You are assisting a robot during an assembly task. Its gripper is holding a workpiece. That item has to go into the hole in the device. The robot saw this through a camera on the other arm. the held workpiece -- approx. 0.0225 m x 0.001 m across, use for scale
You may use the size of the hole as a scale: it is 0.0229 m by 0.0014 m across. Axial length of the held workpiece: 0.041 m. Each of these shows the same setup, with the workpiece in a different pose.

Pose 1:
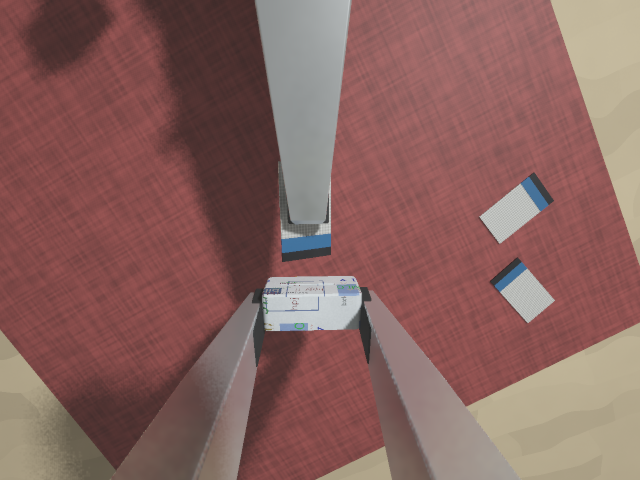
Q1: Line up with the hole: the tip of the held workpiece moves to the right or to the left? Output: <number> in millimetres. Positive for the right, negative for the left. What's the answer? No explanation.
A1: 0.1
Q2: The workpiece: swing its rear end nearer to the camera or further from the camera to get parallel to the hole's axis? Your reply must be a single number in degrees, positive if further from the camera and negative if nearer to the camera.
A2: 2
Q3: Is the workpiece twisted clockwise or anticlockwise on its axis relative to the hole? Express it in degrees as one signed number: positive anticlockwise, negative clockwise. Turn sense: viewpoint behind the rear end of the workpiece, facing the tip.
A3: 22
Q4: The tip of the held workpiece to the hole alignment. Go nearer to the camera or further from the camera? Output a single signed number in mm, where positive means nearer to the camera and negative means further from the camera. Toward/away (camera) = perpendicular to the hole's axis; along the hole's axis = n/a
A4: 2.1
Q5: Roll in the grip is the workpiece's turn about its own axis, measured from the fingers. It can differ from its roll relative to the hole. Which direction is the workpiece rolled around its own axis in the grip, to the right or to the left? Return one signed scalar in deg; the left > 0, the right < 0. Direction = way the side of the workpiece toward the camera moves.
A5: -24
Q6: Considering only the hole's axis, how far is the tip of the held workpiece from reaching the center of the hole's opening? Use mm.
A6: 11.5 mm

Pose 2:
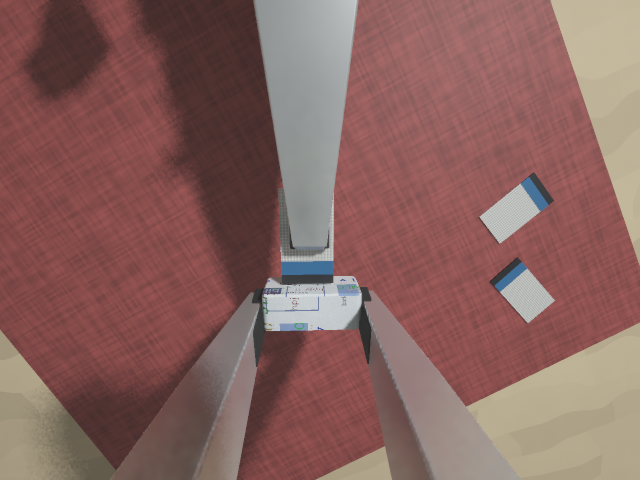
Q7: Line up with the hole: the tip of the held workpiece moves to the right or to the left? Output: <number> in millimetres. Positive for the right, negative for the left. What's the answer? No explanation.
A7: 0.0
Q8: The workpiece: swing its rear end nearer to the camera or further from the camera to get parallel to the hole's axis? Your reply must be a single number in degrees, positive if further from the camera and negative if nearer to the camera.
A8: 0
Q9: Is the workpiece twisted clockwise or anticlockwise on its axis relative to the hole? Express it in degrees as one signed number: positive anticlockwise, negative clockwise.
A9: 0
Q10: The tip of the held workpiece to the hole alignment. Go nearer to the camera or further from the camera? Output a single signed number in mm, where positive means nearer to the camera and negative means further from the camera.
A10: 0.0
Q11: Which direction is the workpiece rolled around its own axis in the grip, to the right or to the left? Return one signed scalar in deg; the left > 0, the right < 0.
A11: 0
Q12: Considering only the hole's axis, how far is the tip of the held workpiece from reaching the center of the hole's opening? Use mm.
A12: 0.9 mm

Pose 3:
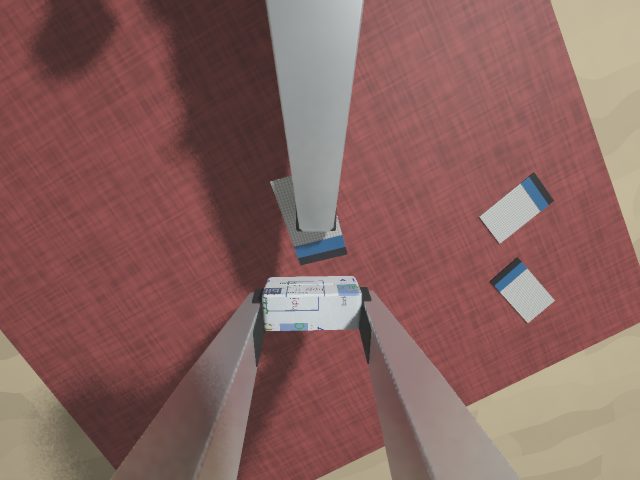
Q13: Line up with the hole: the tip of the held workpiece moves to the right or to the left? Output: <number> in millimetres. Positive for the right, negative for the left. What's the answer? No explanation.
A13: -7.3
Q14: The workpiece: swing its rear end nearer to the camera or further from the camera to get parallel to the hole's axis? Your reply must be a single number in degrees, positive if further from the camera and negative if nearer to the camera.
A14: 11
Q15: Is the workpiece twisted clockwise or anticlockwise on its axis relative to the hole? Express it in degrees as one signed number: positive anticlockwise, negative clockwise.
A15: -5
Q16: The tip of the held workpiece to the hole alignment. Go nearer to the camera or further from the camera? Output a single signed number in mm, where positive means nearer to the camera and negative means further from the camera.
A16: 9.1
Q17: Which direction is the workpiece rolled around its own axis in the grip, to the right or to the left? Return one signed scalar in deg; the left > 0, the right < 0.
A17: 7
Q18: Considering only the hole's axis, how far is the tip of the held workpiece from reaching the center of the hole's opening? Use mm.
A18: 8.7 mm

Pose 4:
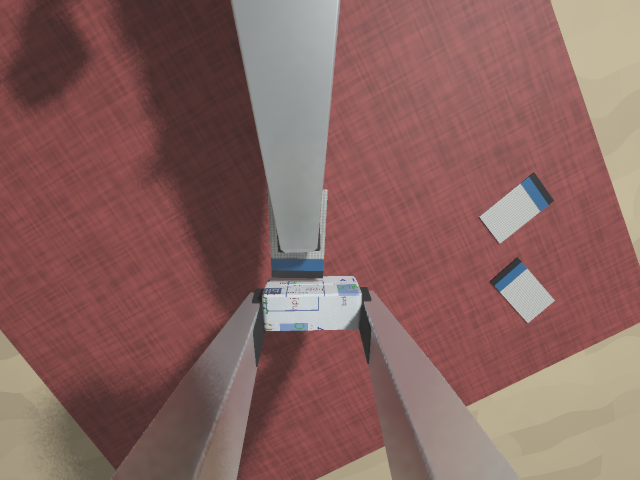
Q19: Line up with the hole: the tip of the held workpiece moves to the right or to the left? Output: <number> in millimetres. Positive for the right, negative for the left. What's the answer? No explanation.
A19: 4.5
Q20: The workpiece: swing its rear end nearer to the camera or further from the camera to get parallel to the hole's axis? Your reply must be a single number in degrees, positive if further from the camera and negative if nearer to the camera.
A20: 16
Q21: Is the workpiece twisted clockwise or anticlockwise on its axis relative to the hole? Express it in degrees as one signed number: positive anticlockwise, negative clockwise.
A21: 0
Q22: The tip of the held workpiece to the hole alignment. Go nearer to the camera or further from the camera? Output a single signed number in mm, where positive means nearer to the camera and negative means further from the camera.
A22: 2.1
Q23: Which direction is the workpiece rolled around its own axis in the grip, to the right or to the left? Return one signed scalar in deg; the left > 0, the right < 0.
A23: 0
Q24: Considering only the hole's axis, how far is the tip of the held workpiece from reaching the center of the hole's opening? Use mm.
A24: 2.8 mm

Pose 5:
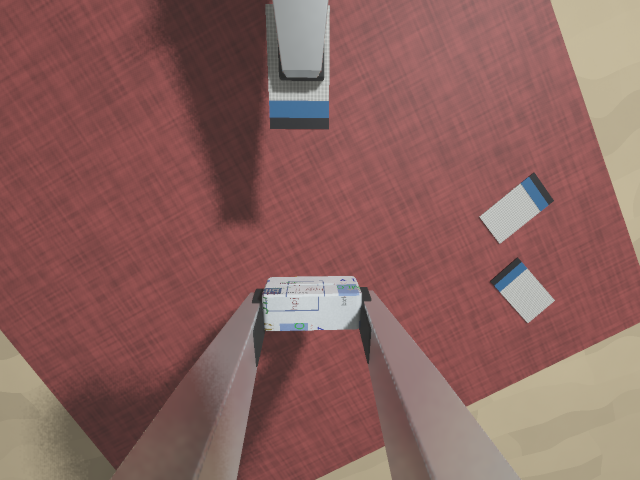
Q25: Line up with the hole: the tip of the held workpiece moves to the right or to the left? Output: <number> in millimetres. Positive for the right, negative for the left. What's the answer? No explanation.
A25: 2.1
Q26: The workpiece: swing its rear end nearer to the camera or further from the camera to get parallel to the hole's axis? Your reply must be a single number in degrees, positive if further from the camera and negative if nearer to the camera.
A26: 0
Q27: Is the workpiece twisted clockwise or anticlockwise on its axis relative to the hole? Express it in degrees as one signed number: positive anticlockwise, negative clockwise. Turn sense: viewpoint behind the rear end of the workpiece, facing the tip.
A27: 1
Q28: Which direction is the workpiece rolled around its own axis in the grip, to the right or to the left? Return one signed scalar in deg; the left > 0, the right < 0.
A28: 0
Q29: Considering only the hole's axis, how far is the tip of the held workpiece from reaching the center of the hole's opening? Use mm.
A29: 64.1 mm

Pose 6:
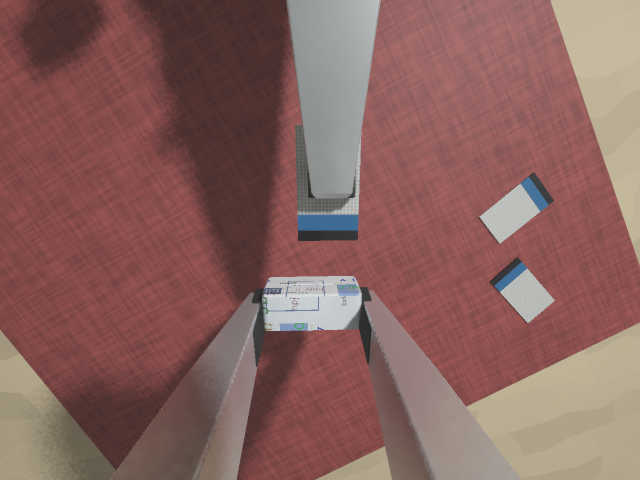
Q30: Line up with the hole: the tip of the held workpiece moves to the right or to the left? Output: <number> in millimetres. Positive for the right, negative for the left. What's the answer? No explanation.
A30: -8.3
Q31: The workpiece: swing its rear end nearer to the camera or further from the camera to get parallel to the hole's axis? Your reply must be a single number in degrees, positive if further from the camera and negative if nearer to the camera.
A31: 3
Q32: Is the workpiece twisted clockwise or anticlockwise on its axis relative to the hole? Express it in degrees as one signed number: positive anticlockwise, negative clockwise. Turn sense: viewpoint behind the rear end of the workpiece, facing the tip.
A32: -2
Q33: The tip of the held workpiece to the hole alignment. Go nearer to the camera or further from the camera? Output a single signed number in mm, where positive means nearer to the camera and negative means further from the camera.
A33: -12.9
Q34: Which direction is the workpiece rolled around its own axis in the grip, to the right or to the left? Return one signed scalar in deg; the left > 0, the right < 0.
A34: 0
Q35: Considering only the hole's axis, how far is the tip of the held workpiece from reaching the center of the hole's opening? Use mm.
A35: 23.1 mm

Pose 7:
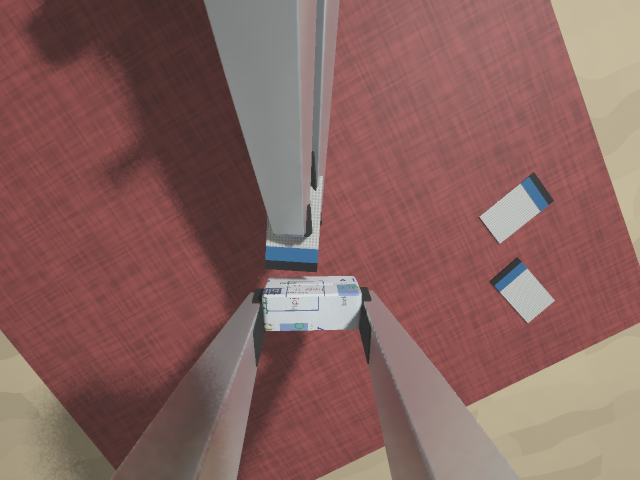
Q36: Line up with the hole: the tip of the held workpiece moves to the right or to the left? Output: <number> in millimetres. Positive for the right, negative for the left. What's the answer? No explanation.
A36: 7.1
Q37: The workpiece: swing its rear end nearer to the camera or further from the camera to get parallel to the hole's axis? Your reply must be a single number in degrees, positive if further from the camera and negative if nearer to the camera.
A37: -8
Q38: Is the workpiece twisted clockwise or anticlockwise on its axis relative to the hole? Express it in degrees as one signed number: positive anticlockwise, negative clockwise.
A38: -3
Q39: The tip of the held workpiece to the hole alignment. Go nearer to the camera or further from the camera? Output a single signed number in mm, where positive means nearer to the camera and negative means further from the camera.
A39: 0.6
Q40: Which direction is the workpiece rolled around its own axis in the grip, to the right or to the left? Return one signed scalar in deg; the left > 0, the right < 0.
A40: -18
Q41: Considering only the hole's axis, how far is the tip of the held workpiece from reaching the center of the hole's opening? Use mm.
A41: 6.6 mm

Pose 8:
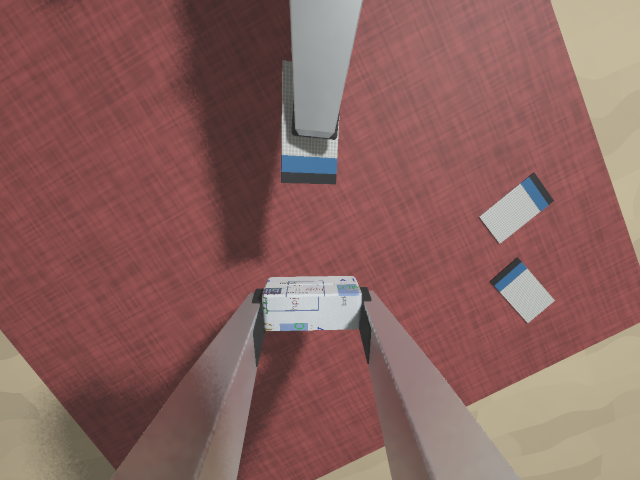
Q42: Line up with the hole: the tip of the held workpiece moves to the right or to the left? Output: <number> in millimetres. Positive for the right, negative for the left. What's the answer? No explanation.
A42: -1.3
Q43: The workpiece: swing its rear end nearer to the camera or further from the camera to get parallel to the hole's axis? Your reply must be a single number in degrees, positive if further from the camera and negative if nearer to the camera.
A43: -1
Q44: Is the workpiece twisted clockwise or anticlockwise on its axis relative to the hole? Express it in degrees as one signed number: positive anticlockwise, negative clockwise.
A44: 22
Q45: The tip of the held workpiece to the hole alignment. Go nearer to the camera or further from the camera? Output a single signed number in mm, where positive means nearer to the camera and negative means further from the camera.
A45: -5.2
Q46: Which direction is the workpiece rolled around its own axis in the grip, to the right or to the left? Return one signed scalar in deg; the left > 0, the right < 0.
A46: -21
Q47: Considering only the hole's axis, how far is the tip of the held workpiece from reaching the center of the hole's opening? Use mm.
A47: 43.8 mm
